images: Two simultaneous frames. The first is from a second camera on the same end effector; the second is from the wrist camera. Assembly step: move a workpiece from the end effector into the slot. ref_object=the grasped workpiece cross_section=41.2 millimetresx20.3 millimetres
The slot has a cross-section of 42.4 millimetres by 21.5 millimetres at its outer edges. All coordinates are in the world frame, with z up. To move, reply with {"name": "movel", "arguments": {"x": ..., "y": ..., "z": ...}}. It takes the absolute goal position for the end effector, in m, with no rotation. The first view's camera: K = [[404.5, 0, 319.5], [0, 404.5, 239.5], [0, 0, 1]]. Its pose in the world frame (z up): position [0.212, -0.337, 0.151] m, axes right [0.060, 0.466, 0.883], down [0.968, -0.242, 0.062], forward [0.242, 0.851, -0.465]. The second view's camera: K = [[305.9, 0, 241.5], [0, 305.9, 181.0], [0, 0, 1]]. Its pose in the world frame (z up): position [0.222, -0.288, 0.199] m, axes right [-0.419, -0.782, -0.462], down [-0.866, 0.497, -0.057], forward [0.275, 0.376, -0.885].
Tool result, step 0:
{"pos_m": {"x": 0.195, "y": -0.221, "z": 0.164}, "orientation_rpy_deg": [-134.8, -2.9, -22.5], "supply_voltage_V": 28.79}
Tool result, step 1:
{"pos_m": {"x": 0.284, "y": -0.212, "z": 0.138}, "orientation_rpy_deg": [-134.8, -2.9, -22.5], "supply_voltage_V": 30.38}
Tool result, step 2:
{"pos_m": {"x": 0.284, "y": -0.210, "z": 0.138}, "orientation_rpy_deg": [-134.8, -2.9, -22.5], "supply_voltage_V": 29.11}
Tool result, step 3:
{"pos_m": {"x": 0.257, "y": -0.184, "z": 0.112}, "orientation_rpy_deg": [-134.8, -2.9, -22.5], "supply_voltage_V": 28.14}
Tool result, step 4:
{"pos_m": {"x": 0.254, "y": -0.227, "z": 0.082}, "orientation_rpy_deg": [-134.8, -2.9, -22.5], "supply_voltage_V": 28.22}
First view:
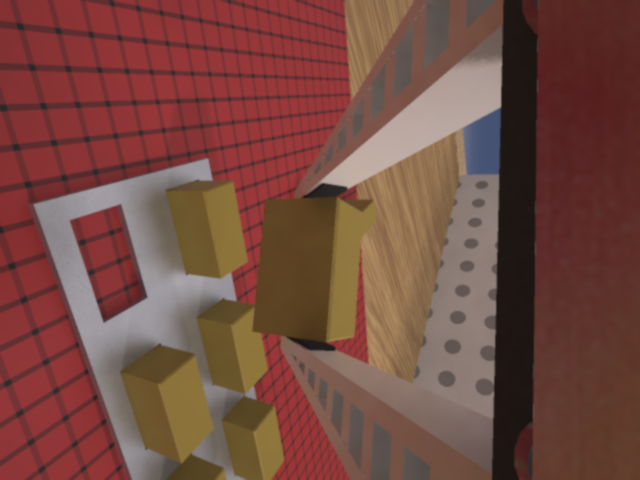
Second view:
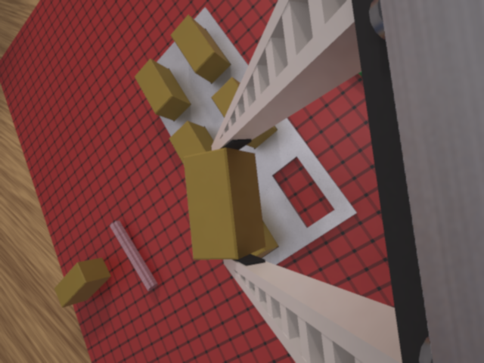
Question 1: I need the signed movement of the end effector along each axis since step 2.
{"x": -0.030, "y": -0.017, "z": -0.056}
